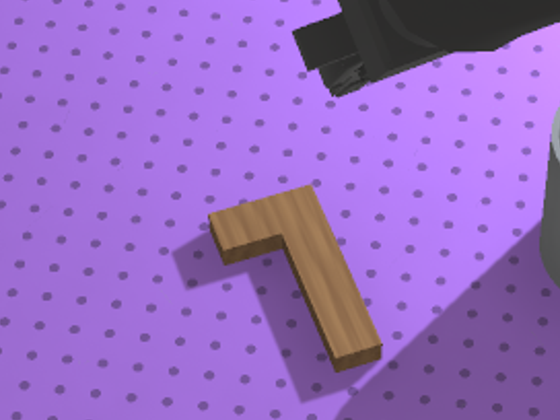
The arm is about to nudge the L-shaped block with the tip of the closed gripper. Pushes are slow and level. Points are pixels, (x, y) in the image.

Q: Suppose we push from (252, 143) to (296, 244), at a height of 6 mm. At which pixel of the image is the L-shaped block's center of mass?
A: (305, 266)

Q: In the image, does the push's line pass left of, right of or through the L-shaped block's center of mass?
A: Through it

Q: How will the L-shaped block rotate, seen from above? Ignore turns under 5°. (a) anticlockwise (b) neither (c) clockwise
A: b
